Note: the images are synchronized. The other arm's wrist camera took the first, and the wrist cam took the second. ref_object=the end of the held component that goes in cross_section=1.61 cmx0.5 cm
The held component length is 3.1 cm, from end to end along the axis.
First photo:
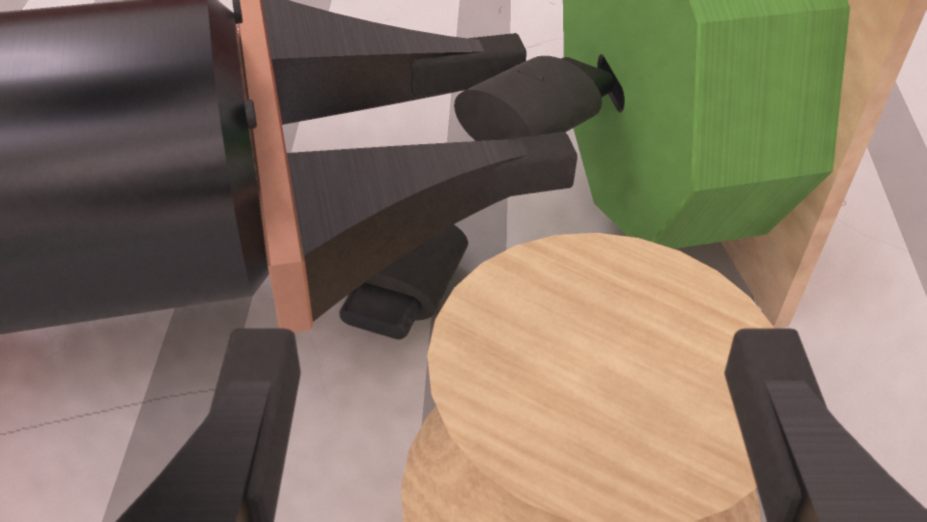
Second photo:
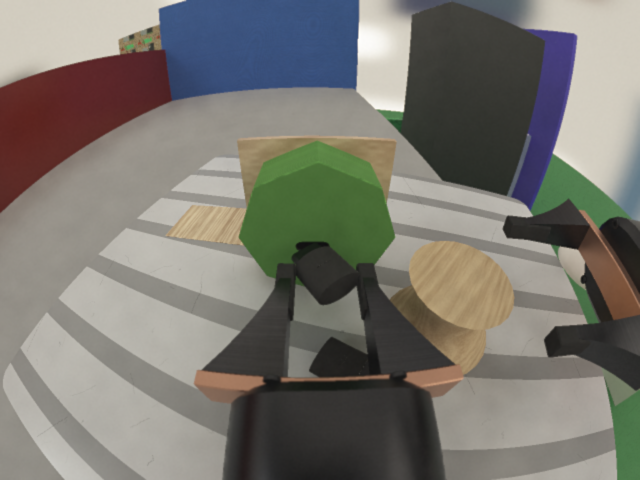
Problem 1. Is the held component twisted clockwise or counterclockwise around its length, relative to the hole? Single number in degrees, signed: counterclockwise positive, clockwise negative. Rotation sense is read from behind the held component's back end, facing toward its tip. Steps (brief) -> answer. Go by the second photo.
Across its tip, its midline runs from [291, 258] to [317, 244]
Matched to the hole, that would run from [291, 256] to [317, 246]
So it's rolled about 10° counterclockwise
Answer: 10
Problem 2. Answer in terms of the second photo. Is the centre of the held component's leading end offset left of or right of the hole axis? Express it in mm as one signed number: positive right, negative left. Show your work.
Tip at [304, 251], hole at [312, 246]
Gap along the axis ≈ 4.1 mm
Pushed straight in, it lands at [304, 246]
Its miss has a component of 7.7 px left
Scale that way ≈ 1.95 px/mm
Offset = 7.7 / 1.95 = 3.9 mm
Answer: -3.9
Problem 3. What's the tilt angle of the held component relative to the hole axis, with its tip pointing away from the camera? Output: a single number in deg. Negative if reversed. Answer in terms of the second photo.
5
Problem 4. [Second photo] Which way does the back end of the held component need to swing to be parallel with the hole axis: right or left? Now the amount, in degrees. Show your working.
Tip at [304, 251]
30 mm back along its center line: [339, 287]
If it were straight, that would be at [303, 298]
The difference has a component of 36.1 px right
At about 2.36 px/mm, that's 36.1 / 2.36 = 15.3 mm
Its back end leans asin(15.3 / 30) = 31° that way, so its tip points left
Answer: Left, 31°
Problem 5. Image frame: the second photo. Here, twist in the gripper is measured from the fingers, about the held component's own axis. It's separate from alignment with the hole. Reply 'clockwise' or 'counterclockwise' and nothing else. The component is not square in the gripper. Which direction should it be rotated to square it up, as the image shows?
clockwise
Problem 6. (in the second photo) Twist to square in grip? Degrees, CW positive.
+11°
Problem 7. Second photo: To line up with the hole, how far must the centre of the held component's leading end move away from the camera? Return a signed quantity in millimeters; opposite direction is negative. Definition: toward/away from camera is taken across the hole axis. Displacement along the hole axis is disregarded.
0.1
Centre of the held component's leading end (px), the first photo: [587, 74]
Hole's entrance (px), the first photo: [610, 83]
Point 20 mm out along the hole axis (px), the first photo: [524, 93]
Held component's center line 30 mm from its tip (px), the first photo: [494, 122]
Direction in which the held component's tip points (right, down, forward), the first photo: [0.71, -0.44, 0.55]
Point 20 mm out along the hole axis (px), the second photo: [312, 275]
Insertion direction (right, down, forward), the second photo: [0.00, -0.64, 0.77]
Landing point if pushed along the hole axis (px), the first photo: [604, 72]
